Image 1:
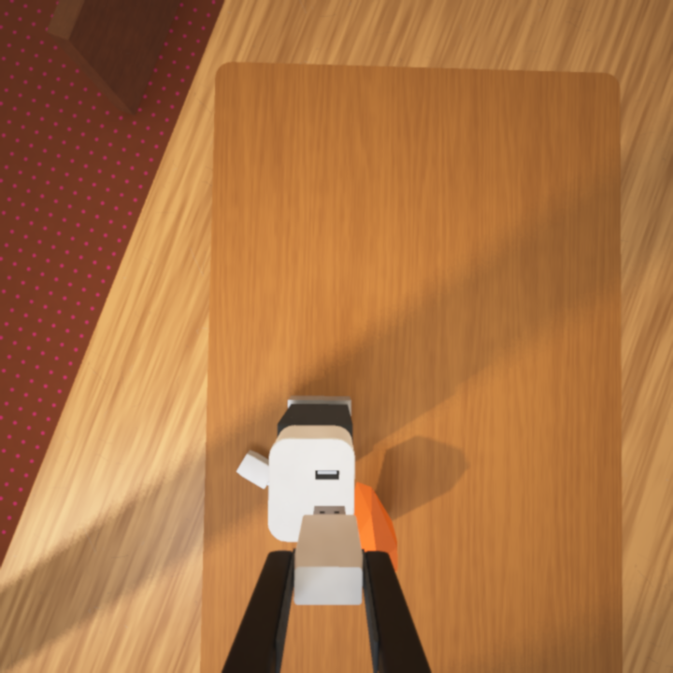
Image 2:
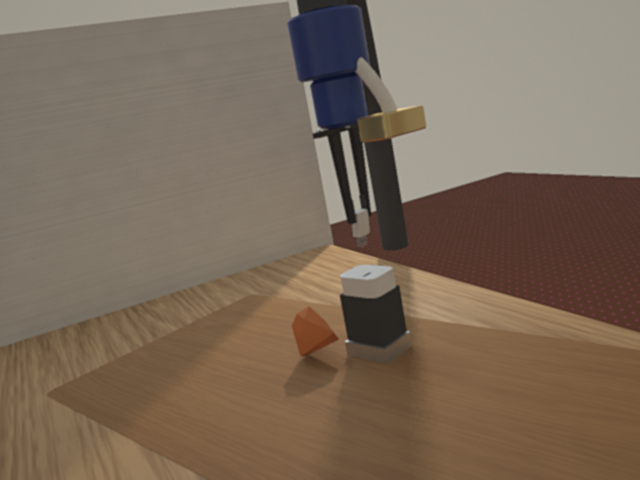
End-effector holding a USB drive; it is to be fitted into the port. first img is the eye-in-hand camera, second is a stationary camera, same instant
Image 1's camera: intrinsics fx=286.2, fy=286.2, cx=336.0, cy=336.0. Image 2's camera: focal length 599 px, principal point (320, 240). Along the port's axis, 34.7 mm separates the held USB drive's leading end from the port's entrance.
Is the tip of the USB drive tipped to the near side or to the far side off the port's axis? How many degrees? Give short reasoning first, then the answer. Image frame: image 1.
If it were straight, the USB drive would be seen about 30° from end-on
It's seen about 24° from end-on
Its rear end leans 30 - 24 = 6° to the near side, so its tip points to the far side
Final answer: Far side, 6°
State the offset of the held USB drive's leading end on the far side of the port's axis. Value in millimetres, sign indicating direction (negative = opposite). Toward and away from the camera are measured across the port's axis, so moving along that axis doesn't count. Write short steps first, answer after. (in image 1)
Image 1: tip at (329, 511), port at (327, 474)
Image 2: tip at (362, 245), port at (367, 274)
Let g be the gap along the axis, d the offset away from image 1's camera, and s the offset to the right in image 1
s ≈ 1.5 mm
In image 1 it looks 12.6 mm out along the axis: 0.42 g + 0.91 d - 0.01 s = 12.6
In image 2 it looks 32.3 mm out along the axis: 0.95 g + 0.2 d - 0.23 s = 32.3
Solving: g = 34.8 mm, d = -2.2 mm
Final answer: -2.2
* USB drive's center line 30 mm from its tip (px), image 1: (328, 563)
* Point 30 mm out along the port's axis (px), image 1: (325, 509)
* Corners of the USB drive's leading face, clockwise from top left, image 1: (314, 505), (345, 505), (344, 517), (313, 517)
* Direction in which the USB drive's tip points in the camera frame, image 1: [-0.02, 0.12, 0.99]
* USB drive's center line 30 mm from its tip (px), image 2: (360, 218)
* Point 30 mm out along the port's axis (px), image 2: (362, 248)
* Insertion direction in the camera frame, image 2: [0.18, 0.95, 0.23]
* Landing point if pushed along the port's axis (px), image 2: (367, 275)
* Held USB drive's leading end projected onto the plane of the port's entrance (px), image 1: (330, 471)
